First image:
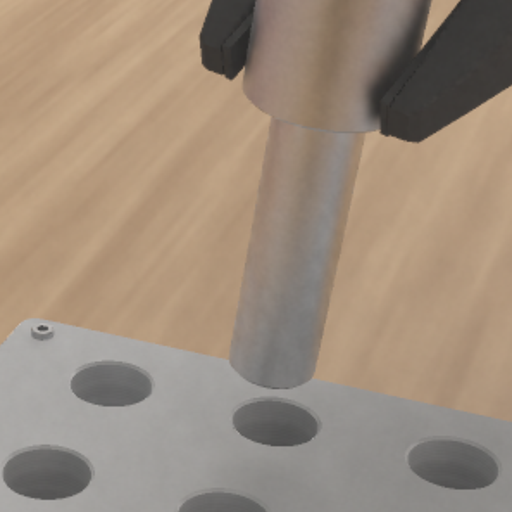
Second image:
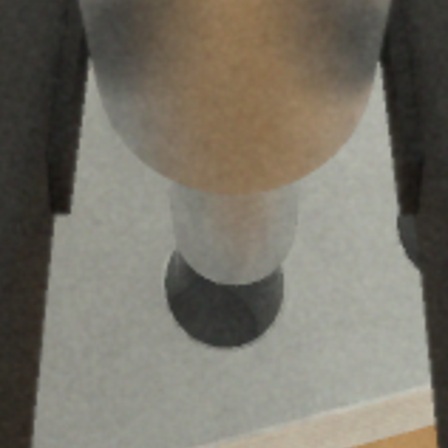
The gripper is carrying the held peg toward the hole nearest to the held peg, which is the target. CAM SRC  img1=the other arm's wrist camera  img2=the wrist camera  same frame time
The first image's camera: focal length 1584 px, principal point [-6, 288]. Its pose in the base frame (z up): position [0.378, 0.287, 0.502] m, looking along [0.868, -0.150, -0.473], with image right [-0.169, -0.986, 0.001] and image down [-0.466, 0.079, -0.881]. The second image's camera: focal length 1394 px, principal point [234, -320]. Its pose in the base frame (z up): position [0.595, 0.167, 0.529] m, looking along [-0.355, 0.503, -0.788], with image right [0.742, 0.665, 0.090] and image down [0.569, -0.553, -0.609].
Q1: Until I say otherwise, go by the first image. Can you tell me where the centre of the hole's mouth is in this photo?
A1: [275, 421]
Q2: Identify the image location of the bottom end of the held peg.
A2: [270, 367]
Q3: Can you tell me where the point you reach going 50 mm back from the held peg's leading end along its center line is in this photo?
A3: [329, 64]
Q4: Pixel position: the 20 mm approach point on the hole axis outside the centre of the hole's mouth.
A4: [286, 309]
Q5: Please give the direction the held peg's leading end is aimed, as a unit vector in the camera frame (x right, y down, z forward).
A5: [-0.07, 0.85, 0.52]
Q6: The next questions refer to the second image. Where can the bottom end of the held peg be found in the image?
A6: [234, 222]
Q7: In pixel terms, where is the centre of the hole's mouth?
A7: [225, 282]
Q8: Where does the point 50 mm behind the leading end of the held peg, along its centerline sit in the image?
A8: [234, 29]
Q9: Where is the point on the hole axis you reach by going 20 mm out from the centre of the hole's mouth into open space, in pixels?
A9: [241, 229]
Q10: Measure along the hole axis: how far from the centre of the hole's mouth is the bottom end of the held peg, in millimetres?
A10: 11 mm
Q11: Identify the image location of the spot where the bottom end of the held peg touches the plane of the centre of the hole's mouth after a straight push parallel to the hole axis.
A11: [225, 252]
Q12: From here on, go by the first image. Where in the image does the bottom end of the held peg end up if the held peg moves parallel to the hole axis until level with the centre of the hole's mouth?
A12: [264, 429]
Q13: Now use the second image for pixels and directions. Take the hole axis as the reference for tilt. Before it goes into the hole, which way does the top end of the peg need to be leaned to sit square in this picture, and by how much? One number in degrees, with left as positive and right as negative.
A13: -5°
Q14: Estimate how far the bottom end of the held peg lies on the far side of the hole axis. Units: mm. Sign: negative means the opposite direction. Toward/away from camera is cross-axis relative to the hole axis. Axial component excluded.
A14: 3
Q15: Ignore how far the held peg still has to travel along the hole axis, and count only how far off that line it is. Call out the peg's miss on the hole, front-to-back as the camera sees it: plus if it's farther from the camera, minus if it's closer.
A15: +3 mm
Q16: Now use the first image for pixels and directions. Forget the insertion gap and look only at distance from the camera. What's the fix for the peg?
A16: Move it away from the camera.
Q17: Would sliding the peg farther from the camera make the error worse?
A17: No
